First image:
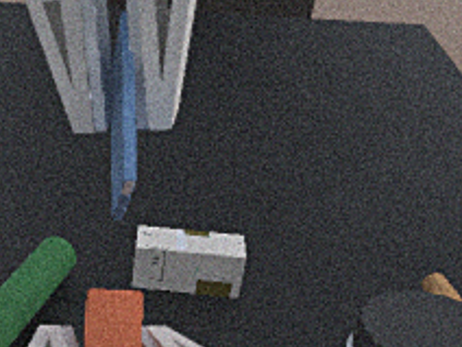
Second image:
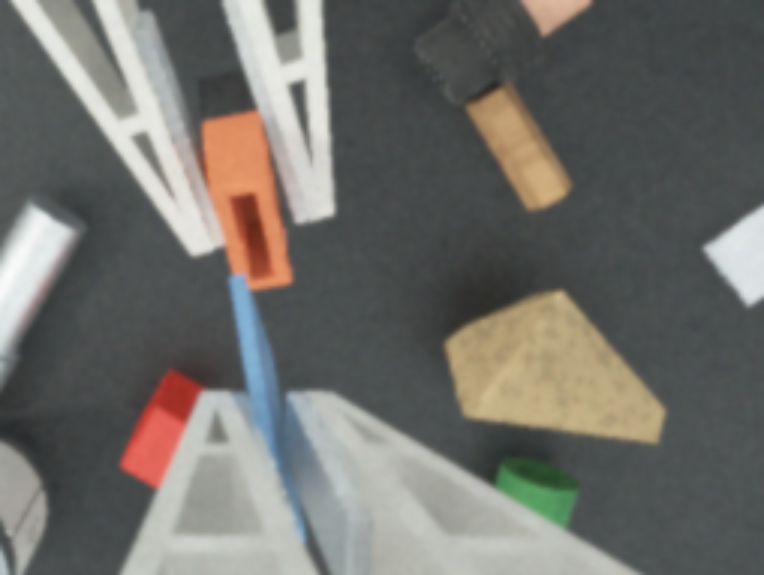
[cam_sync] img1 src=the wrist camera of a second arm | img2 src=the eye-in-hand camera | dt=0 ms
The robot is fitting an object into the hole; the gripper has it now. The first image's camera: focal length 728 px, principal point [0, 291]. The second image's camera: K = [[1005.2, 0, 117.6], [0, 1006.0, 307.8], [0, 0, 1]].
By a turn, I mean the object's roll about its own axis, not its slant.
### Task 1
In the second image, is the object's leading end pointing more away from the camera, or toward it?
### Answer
Away
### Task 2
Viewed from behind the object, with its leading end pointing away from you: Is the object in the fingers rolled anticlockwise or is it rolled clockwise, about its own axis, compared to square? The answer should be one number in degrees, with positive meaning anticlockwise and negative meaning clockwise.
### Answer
17
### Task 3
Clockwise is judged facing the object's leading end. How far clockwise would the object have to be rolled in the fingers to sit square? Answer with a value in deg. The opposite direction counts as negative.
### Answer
-17
